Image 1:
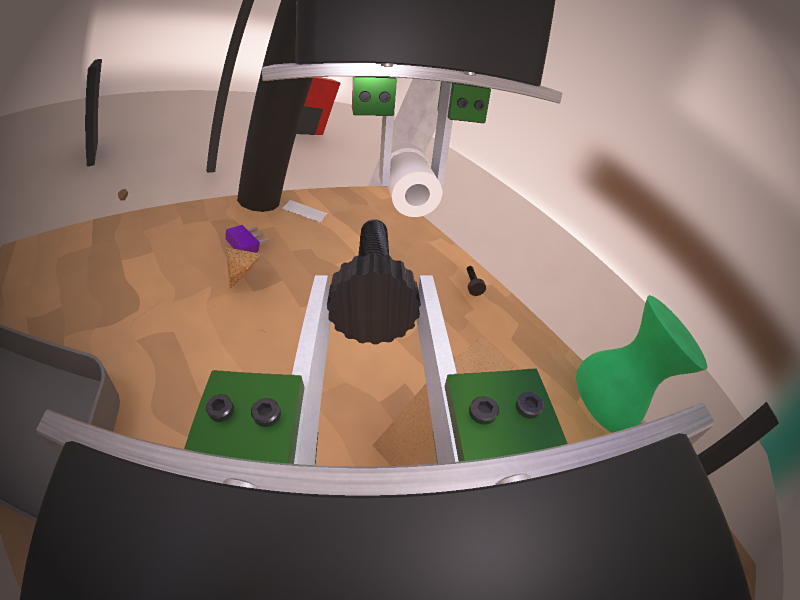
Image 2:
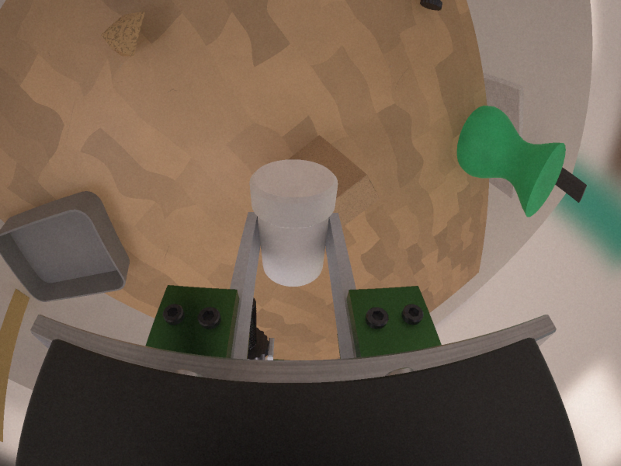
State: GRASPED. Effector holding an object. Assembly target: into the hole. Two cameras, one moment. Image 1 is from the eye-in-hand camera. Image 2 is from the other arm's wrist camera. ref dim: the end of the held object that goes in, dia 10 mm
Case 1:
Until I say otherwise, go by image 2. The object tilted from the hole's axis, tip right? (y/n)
Yes

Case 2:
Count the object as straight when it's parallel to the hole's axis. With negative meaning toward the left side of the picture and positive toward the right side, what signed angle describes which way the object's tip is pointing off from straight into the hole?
+7.2°

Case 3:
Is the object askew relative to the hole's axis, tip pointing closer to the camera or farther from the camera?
Farther

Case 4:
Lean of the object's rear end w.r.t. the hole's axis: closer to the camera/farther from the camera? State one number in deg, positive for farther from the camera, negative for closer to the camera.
-5.7

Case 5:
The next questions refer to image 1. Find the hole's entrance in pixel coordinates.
(417, 195)

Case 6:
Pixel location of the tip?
(374, 230)

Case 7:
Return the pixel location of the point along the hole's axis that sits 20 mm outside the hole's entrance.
(427, 217)

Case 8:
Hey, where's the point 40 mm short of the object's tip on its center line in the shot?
(373, 297)

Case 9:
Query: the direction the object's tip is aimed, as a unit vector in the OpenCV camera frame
[-0.07, -0.60, 0.80]

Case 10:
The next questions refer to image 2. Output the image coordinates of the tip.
(246, 301)

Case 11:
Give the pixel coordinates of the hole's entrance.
(292, 262)

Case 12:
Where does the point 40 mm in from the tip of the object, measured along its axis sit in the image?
(248, 344)

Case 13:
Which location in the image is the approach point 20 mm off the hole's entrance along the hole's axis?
(292, 293)

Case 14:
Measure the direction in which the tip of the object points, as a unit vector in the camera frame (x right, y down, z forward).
[0.15, -0.84, -0.52]

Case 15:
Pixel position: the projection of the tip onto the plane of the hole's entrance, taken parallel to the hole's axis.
(236, 261)

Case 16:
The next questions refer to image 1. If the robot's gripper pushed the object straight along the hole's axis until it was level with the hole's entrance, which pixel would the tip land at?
(367, 196)

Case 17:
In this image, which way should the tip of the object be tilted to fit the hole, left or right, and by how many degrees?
Left, 3.5 degrees

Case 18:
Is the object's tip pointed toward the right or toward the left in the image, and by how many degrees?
Toward the right, 3.5°
